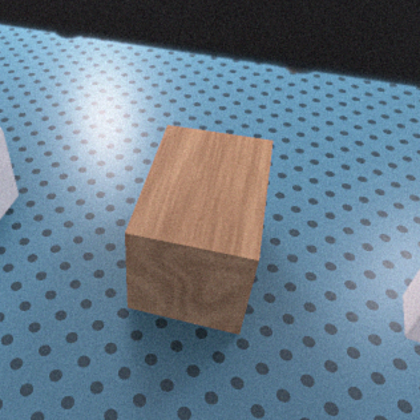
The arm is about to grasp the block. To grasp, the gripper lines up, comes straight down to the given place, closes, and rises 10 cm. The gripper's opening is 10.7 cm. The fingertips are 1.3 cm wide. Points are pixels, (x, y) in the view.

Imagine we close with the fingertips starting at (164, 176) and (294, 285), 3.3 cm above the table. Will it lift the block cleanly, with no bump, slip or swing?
No.
